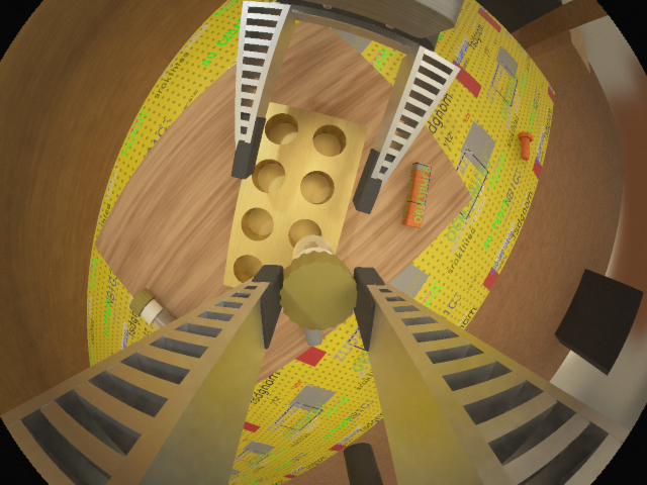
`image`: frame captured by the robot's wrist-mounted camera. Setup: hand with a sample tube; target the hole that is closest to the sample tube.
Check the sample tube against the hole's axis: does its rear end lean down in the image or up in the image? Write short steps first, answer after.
Tip at (313, 253)
50 mm back along its center line: (317, 287)
If it were straight, that would be at (320, 282)
The difference has a component of 4.9 px down in the image
At about 2.07 px/mm, that's 4.9 / 2.07 = 2.4 mm
Its rear end leans asin(2.4 / 50) = 3° that way, so its tip points up in the image
=> down
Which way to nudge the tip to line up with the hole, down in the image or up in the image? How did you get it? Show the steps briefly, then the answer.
Tip at (313, 253), hole at (305, 235)
Gap along the axis ≈ 36.2 mm
Pushed straight in, it lands at (310, 242)
Its miss has a component of 6.7 px down in the image
Scale that way ≈ 1.22 px/mm
Offset = 6.7 / 1.22 = 5.5 mm
=> up
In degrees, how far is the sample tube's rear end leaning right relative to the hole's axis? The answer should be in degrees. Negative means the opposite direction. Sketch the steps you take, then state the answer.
Tip at (313, 253)
50 mm back along its center line: (317, 287)
If it were straight, that would be at (320, 282)
The difference has a component of 2.3 px left
At about 2.26 px/mm, that's 2.3 / 2.26 = 1.0 mm
Its rear end leans asin(1.0 / 50) = 1° that way, so its tip points right
=> -1
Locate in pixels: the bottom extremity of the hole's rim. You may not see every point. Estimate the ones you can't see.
(305, 252)
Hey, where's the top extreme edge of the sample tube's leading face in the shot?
(312, 236)
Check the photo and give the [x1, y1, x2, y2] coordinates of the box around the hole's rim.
[288, 219, 321, 252]
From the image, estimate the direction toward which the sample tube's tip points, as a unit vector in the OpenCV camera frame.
[-0.07, -0.24, 0.97]
